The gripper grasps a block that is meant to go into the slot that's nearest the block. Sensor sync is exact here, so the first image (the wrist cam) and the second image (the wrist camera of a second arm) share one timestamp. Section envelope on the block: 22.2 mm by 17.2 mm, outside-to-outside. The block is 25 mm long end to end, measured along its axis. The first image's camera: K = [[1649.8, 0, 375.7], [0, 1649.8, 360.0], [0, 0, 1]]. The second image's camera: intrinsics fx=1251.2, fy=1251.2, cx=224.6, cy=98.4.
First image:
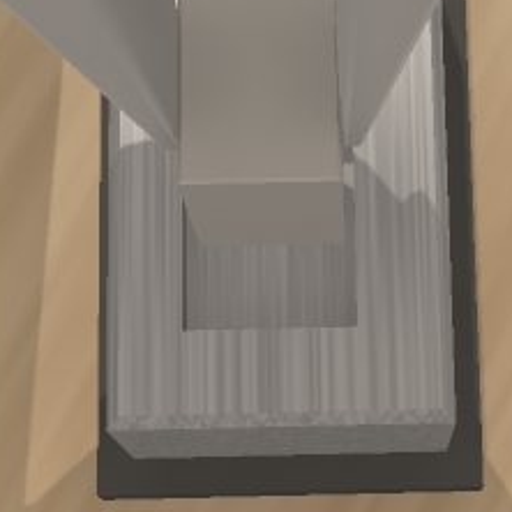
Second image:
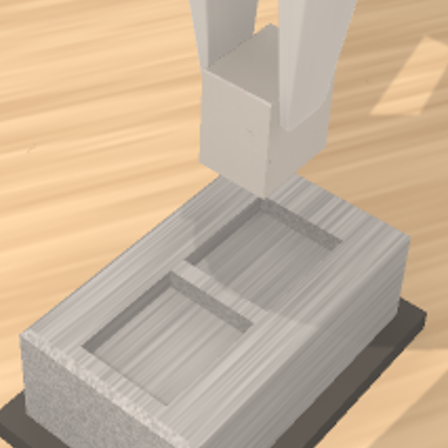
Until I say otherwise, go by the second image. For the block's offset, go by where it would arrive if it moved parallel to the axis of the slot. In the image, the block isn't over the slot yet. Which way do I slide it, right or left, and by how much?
Right, 2 mm
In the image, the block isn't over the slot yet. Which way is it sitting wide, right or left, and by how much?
Left, 2 mm
